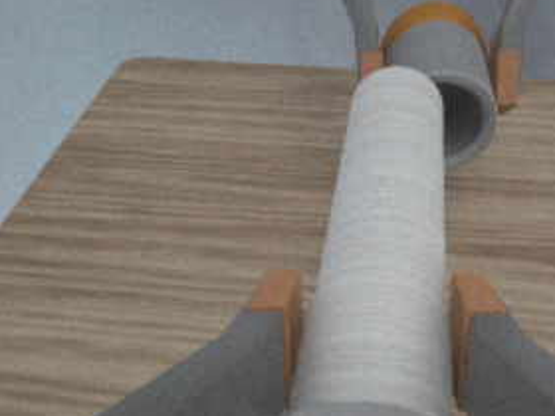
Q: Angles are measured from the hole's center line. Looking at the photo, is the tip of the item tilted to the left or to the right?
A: To the right.
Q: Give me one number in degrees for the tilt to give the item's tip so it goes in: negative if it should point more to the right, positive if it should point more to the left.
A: +4°
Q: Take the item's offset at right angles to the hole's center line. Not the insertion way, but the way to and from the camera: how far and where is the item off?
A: 10 mm too close to the camera
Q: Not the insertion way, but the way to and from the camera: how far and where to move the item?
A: 10 mm farther from the camera
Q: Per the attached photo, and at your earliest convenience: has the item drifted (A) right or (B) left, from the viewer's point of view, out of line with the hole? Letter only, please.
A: B
